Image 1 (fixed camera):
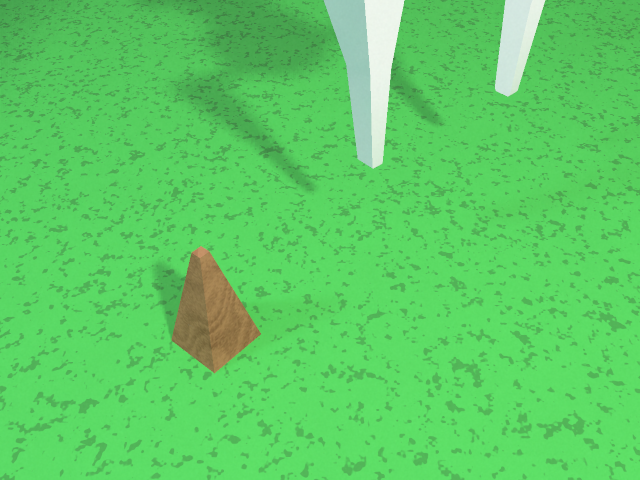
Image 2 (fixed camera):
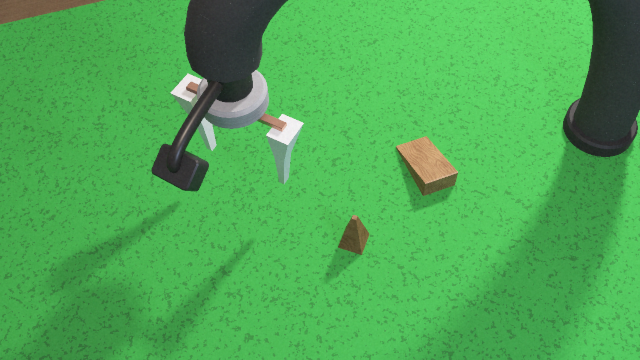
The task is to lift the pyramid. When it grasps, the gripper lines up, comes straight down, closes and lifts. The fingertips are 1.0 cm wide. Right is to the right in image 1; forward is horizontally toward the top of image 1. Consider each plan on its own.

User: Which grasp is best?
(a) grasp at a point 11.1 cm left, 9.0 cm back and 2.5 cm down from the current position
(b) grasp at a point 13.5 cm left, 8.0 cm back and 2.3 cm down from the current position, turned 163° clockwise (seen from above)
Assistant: (a)

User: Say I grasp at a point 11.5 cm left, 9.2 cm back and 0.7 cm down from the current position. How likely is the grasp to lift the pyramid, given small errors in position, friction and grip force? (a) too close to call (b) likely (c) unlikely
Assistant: b

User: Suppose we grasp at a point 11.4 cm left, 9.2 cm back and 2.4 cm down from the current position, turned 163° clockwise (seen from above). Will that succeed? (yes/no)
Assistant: yes

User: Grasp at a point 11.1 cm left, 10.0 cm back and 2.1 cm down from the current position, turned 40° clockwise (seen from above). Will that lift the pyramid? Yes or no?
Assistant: No

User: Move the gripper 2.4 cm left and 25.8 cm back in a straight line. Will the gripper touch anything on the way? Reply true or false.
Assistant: false

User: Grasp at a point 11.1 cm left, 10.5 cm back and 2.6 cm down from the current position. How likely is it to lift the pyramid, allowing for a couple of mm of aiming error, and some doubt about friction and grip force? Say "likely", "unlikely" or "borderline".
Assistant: borderline

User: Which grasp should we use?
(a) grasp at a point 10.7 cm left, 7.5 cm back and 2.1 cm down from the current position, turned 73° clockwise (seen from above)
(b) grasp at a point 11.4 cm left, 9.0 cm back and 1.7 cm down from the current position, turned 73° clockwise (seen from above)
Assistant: (b)

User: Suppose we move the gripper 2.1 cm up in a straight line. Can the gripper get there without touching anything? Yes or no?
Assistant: Yes

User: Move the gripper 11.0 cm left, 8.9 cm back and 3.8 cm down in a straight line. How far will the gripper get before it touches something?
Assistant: About 8.8 cm
